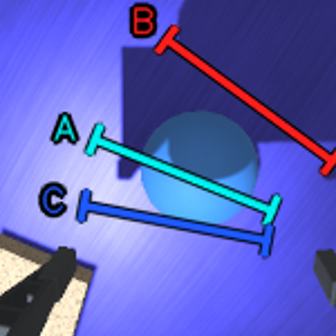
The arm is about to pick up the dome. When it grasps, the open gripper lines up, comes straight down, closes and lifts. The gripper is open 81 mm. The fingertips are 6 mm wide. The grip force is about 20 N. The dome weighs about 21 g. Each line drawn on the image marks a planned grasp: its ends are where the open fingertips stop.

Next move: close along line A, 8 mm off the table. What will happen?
It's held firmly, and lifts cleanly.
